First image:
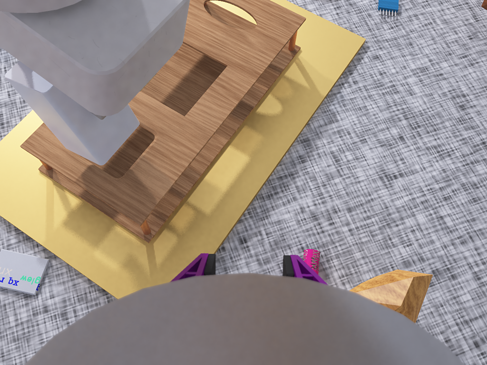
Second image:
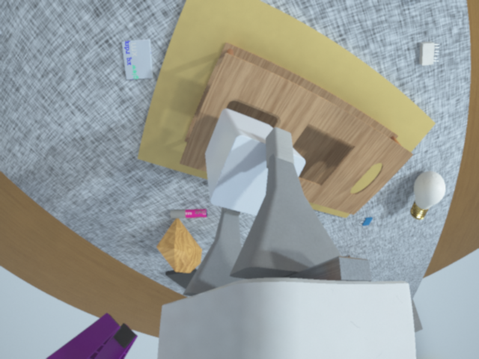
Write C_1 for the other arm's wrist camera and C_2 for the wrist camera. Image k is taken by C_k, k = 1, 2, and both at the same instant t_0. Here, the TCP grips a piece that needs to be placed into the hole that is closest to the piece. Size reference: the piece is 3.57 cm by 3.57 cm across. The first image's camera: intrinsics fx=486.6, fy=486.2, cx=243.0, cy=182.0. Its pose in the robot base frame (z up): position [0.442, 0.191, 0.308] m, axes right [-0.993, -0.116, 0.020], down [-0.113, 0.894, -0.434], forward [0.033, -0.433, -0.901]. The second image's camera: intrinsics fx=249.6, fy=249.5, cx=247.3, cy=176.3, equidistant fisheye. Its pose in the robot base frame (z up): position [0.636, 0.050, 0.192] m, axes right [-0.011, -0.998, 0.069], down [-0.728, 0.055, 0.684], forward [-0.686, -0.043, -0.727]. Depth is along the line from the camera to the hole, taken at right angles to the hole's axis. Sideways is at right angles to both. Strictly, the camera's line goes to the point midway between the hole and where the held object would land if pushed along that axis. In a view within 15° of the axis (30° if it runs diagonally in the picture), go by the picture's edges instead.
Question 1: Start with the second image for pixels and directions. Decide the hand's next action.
Tilt the piece's rear end 8 deg left and 16 deg away from the camera, pivoting on its tip. Shift the piece 4.9 mm right and 2.7 mm away from the camera. Then push it straight in.
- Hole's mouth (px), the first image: (114, 142)
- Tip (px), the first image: (102, 135)
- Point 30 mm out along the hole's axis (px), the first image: (103, 116)
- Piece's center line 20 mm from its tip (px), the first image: (86, 112)
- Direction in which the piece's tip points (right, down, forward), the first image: [0.24, 0.56, 0.79]
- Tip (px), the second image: (238, 140)
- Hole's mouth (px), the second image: (244, 130)
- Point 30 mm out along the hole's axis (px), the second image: (247, 156)
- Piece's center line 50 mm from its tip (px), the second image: (254, 173)
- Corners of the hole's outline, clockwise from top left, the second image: (230, 99), (280, 119), (255, 157), (210, 142)
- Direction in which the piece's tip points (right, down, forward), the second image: [-0.19, -0.45, 0.87]
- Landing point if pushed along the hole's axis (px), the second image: (237, 128)
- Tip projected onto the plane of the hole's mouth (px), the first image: (108, 148)
